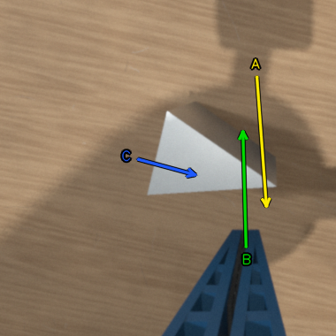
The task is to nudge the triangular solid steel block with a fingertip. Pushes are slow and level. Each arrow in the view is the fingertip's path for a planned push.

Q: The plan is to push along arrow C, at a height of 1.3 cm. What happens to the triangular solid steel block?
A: It slides, and turns counterclockwise by about 35° (seen from above).
